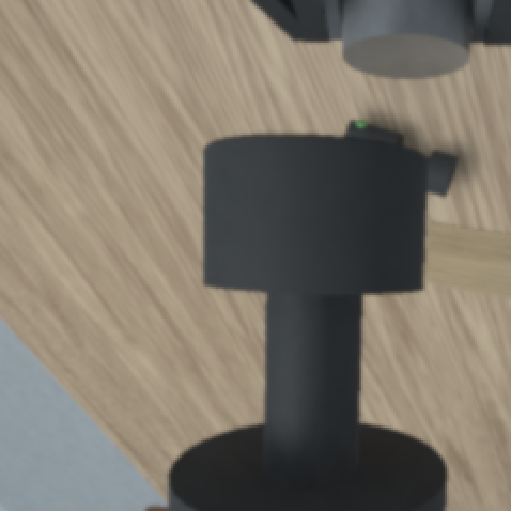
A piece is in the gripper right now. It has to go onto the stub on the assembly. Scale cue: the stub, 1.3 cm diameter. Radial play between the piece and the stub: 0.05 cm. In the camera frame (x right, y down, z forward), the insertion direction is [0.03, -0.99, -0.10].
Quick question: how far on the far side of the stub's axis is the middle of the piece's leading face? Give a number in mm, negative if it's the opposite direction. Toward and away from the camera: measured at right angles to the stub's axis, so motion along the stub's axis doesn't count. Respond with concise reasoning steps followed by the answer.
Leading end at (318, 156), stub at (405, 59)
Gap along the axis ≈ 9.1 mm
Pushed straight on, it lands at (320, 72)
Its miss has a component of 17.5 px away from the camera
Scale that way ≈ 3.14 px/mm
Offset = 17.5 / 3.14 = 5.6 mm
Answer: +5.6
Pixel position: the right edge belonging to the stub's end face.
(468, 62)
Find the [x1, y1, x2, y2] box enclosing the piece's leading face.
[203, 132, 428, 172]
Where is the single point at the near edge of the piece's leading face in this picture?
(309, 133)
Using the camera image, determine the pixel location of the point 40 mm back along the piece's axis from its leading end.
(311, 495)
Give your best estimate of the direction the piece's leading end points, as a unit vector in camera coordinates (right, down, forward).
[0.03, -0.99, -0.10]
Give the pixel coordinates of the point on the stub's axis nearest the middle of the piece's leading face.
(402, 150)
